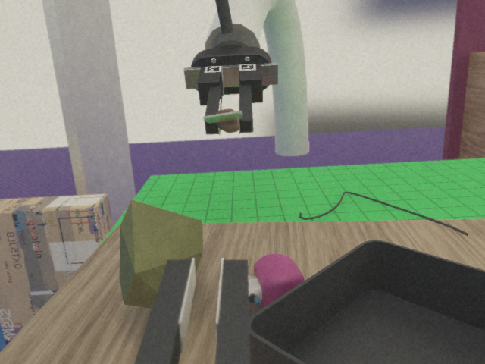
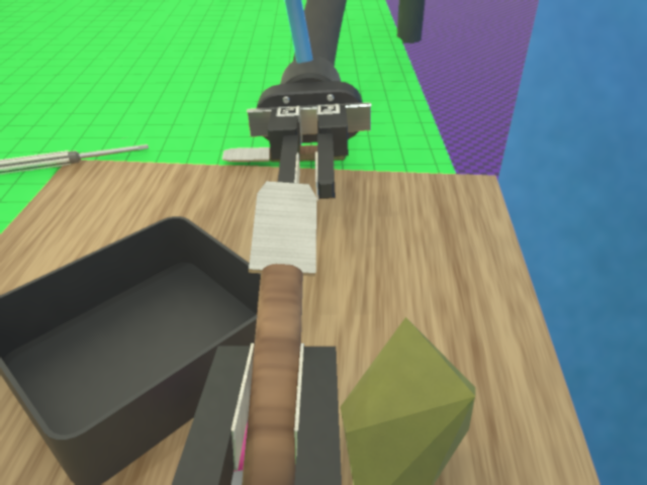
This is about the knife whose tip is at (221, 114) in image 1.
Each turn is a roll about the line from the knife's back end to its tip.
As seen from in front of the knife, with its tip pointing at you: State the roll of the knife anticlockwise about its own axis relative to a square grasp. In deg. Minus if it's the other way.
6
